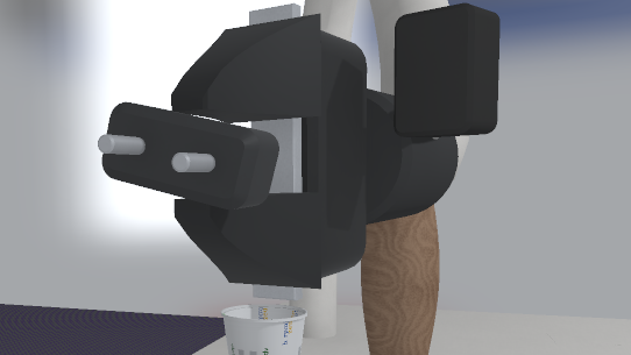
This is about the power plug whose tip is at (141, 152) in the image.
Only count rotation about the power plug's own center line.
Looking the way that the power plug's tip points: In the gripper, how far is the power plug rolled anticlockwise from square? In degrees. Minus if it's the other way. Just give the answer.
+15

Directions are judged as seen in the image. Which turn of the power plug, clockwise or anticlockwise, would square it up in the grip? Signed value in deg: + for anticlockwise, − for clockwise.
+15
